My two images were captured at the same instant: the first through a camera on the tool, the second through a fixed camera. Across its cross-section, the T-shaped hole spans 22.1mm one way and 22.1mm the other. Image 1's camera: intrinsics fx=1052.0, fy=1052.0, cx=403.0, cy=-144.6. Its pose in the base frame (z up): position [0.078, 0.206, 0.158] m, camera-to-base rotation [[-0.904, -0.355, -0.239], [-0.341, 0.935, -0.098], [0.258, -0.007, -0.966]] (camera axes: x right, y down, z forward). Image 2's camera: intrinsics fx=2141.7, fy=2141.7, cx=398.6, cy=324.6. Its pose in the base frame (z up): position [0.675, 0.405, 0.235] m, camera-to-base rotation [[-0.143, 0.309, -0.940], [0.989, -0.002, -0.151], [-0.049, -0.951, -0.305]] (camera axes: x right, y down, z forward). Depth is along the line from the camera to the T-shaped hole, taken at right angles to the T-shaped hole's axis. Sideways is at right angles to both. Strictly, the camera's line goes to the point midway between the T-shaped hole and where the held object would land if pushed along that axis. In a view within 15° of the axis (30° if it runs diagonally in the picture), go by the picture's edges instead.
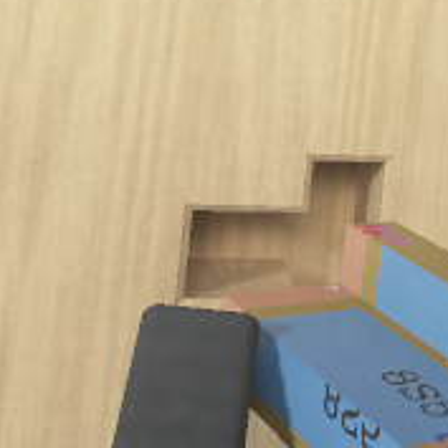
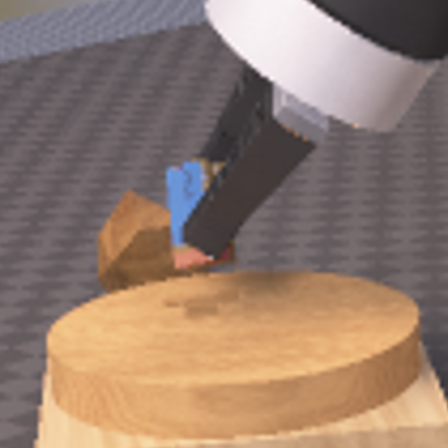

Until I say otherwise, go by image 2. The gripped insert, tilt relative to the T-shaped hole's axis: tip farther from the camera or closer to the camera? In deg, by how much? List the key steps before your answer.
If it were straight, the gripped insert would be seen about 74° from end-on
It's seen about 94° from end-on
Its rear end leans 94 - 74 = 20° farther from the camera, so its tip points closer to the camera
Final answer: Closer, 20°

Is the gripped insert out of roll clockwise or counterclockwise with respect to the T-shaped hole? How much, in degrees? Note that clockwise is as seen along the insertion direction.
Clockwise, 3°
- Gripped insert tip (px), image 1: [304, 321]
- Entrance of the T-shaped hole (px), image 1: [285, 258]
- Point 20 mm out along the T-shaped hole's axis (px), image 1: [316, 332]
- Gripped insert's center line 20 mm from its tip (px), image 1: [416, 410]
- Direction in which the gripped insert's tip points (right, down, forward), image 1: [-0.56, -0.02, 0.83]
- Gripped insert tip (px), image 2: [204, 263]
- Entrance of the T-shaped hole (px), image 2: [203, 305]
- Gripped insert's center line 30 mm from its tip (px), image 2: [196, 168]
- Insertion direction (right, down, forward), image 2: [0.05, 0.95, 0.30]
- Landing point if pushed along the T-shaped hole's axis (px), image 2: [208, 304]
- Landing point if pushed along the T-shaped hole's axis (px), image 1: [284, 271]

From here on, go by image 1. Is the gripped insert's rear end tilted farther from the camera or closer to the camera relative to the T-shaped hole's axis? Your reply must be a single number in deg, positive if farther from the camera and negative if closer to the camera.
9

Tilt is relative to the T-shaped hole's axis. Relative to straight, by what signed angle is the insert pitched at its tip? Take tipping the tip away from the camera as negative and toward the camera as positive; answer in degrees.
+9°
